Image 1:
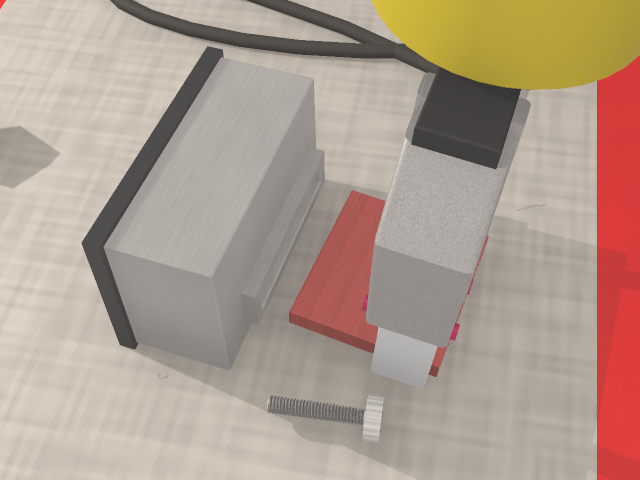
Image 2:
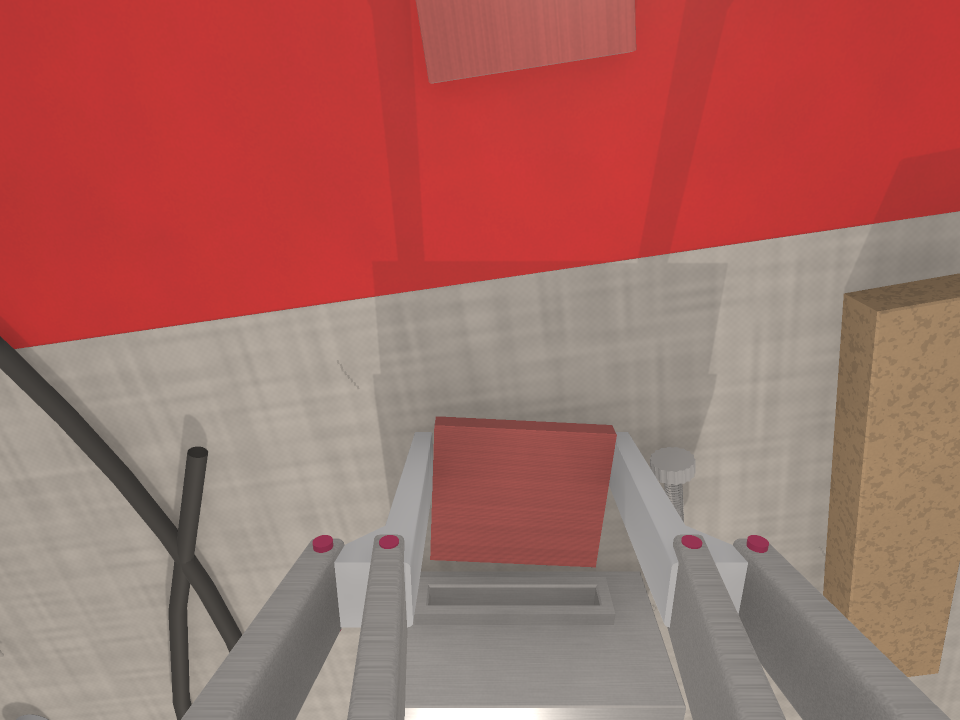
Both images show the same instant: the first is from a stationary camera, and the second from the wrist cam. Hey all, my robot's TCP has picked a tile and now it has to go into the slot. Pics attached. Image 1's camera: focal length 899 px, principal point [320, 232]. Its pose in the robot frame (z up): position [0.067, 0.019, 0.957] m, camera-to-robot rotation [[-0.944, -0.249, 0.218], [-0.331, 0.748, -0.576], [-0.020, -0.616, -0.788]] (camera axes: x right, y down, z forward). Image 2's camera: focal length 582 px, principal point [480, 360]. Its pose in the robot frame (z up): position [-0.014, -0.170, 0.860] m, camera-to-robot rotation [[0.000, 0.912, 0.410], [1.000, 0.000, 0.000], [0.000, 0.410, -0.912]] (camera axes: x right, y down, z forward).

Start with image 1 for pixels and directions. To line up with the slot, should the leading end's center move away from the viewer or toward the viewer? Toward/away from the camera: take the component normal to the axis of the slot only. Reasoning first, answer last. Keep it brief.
Image 1: leading end at [321, 253], slot at [292, 234]
Image 2: leading end at [512, 557], slot at [513, 594]
Let g be the gap along the axis, d the offset away from image 1's camera, and s the offset downward in image 1
s ≈ 3.7 mm
In image 1 it looks 11.6 mm out along the axis: 0.97 g + 0.25 d = 11.6
In image 2 it looks -0.7 mm across the axis (right is positive): -0.64 d + 0.77 s = -0.7
Solving: g = 10.5 mm, d = 5.5 mm
Answer: toward
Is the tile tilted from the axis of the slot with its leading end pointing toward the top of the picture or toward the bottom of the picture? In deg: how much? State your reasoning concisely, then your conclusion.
Leading end at [321, 253]
50 mm back along its center line: [456, 300]
If it were straight, that would be at [460, 290]
The difference has a component of 11.0 px toward the bottom of the picture
At about 2.93 px/mm, that's 11.0 / 2.93 = 3.8 mm
Its back end leans asin(3.8 / 50) = 4° that way, so its leading end points toward the top of the picture
Answer: up, 4 degrees
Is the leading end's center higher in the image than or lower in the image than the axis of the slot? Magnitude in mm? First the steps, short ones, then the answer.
Leading end at [321, 253], slot at [292, 234]
Gap along the axis ≈ 10.5 mm
Pushed straight in, it lands at [293, 245]
Its miss has a component of 10.6 px toward the bottom of the picture
Scale that way ≈ 2.83 px/mm
Offset = 10.6 / 2.83 = 3.7 mm
Answer: lower, 3.7 mm
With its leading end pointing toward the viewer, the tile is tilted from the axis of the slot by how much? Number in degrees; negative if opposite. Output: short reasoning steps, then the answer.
If it were straight, the tile would be seen about 78° from end-on
It's seen about 78° from end-on
Its back end leans 78 - 78 = 0°
Answer: 0
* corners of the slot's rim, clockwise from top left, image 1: [320, 167], [320, 181], [262, 307], [261, 294]
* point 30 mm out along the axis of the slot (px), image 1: [374, 256]
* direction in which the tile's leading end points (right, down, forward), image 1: [-0.92, -0.32, 0.21]
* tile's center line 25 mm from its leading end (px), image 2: [518, 497]
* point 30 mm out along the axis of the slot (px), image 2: [515, 526]
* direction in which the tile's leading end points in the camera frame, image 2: [-0.06, 0.93, 0.36]
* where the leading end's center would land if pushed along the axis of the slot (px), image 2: [511, 580]
